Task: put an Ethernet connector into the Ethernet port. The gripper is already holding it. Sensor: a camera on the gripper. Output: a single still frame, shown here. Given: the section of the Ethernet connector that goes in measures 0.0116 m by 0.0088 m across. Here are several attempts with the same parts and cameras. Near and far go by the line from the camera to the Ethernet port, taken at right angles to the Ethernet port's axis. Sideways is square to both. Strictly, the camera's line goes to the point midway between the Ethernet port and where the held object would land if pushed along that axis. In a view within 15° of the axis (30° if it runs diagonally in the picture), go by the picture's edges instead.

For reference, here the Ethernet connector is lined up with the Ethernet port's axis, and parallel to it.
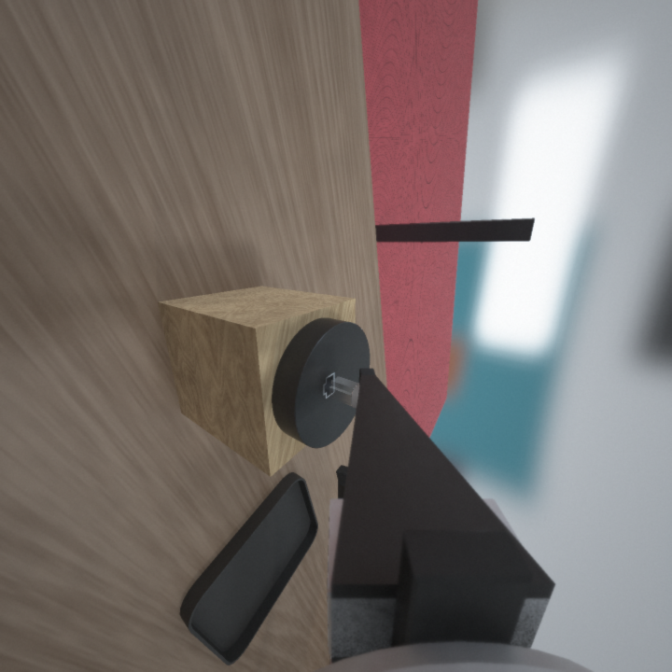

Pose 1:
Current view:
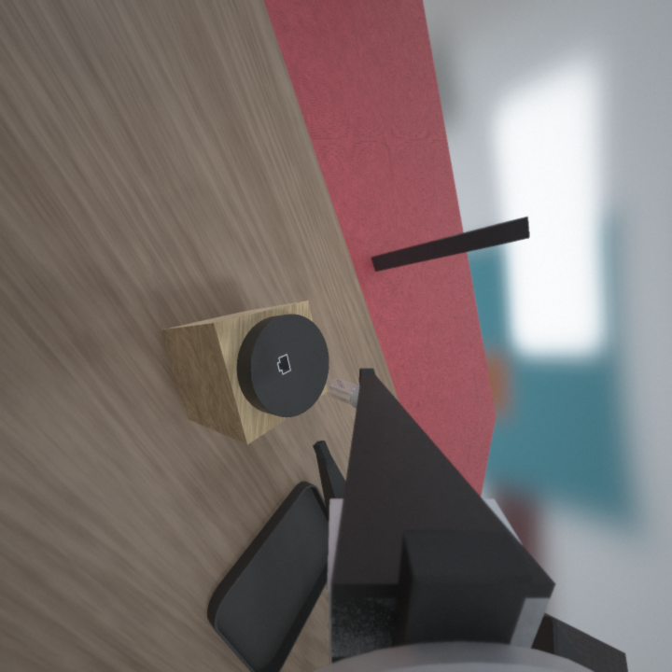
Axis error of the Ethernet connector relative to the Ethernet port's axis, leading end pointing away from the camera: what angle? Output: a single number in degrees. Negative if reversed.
-8

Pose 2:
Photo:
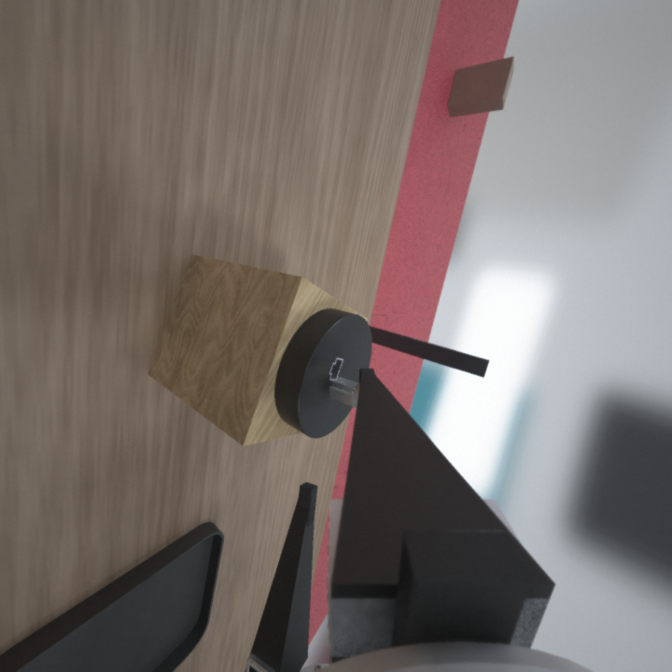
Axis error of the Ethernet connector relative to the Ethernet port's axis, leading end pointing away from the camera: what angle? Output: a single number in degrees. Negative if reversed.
4

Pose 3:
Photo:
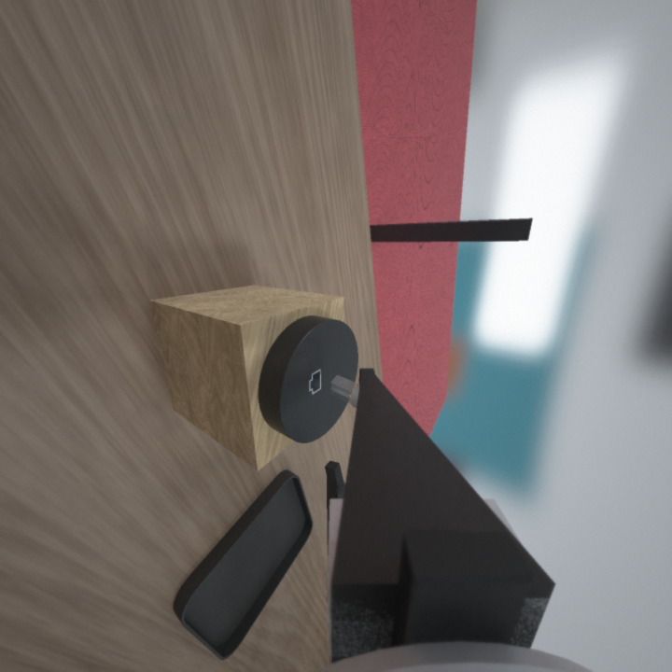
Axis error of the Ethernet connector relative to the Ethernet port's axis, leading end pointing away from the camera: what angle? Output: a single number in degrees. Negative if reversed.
3

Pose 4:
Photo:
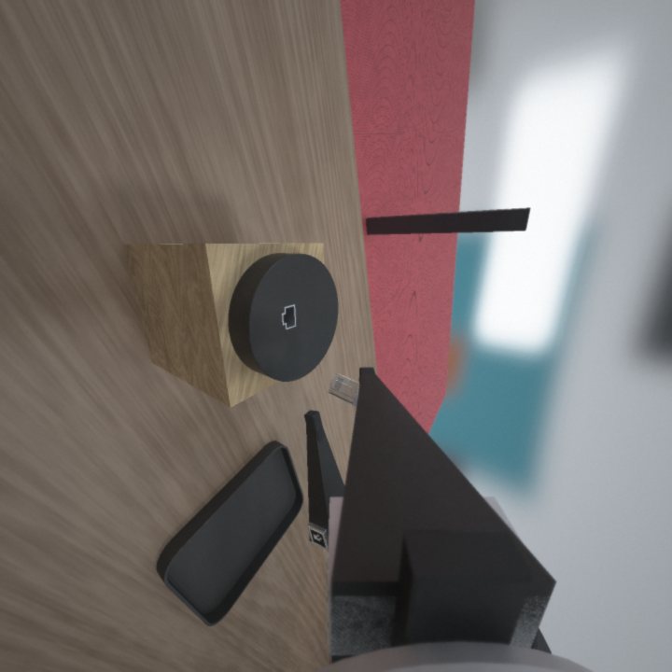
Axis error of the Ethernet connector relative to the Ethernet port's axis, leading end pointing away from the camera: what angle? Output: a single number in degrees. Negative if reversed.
-15

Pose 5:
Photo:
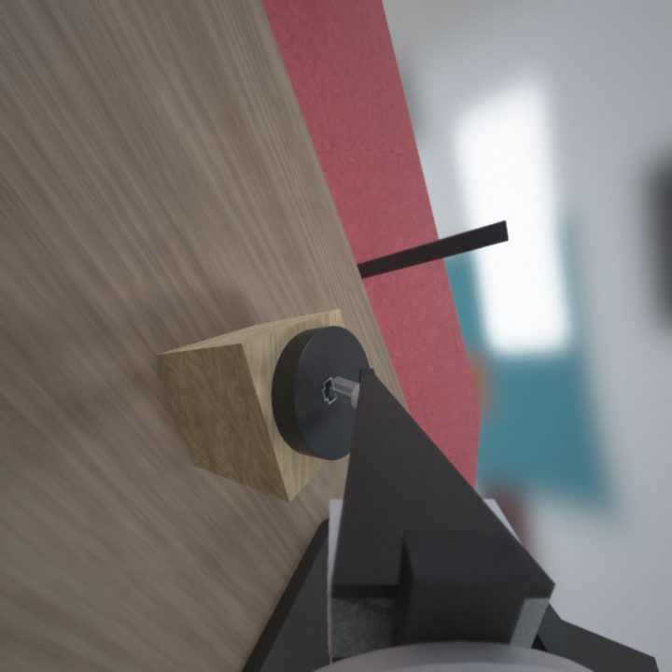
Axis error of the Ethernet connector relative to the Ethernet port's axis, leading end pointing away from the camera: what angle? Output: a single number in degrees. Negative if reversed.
-5

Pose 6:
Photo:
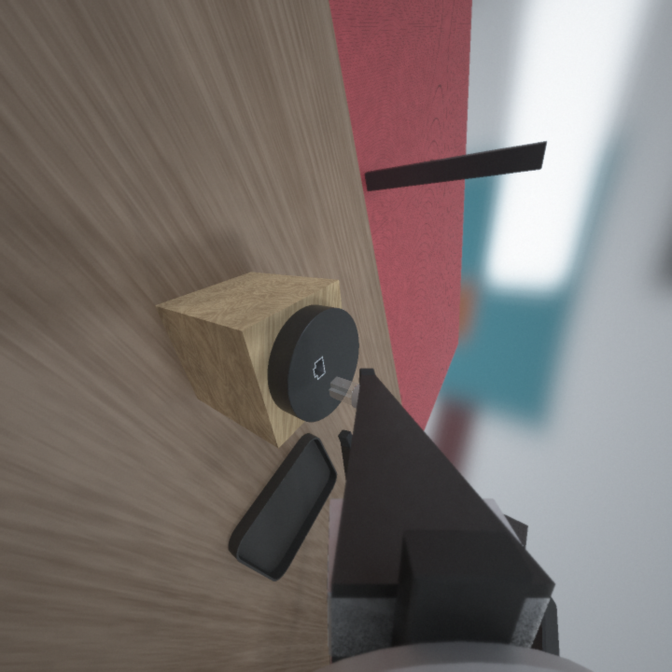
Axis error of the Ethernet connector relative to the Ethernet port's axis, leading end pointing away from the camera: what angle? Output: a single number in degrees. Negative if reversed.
0

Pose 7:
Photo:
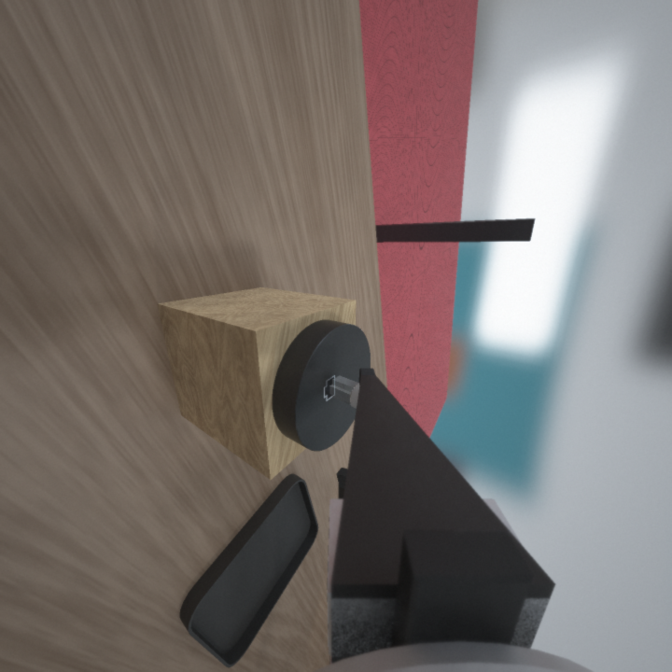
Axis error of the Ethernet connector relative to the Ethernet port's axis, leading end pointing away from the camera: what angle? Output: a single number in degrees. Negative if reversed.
3
